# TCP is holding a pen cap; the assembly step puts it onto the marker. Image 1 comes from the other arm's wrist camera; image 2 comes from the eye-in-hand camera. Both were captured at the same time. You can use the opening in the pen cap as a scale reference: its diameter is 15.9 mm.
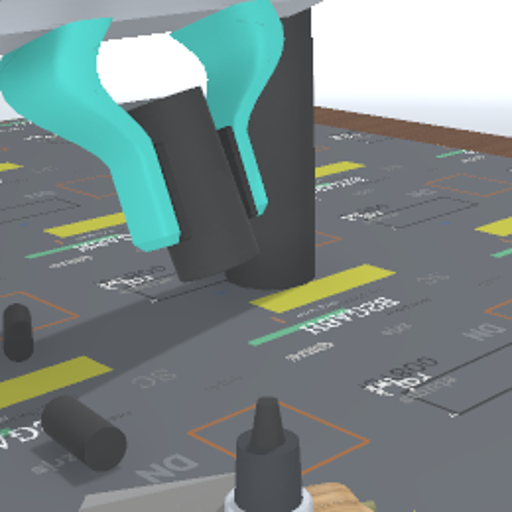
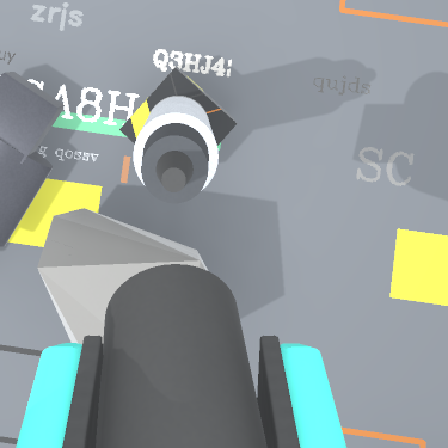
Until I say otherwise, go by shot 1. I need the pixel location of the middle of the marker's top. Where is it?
(267, 400)
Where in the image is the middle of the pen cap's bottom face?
(220, 267)
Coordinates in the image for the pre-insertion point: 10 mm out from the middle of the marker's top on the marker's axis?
(267, 357)
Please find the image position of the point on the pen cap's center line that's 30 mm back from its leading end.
(170, 130)
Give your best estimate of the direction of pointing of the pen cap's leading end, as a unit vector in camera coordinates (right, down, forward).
[0.33, 0.92, 0.19]
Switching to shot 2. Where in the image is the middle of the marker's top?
(173, 180)
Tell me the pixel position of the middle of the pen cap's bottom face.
(171, 317)
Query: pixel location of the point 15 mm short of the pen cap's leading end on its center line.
(179, 427)
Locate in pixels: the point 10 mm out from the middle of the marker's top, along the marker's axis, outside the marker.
(172, 193)
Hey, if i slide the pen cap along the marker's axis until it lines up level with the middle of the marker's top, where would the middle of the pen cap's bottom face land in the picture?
(175, 247)
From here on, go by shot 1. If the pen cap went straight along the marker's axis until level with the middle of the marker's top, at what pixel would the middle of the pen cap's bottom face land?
(223, 387)
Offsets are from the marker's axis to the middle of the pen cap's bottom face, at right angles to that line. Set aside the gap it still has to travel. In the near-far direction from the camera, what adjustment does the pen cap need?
Move it nearer the camera.
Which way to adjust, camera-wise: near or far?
Near.
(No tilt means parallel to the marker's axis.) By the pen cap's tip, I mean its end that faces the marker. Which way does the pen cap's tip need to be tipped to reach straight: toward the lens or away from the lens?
Away from the lens, by 10.1°.
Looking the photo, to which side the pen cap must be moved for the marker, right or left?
Right
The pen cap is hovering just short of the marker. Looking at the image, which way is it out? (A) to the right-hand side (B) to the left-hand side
B
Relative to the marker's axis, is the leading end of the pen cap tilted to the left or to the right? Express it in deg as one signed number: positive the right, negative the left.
18.5
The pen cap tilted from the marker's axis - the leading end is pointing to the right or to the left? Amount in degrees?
right, 18.5 degrees
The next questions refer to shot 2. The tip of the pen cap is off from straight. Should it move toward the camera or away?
away
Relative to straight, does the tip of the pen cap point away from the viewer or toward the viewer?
toward
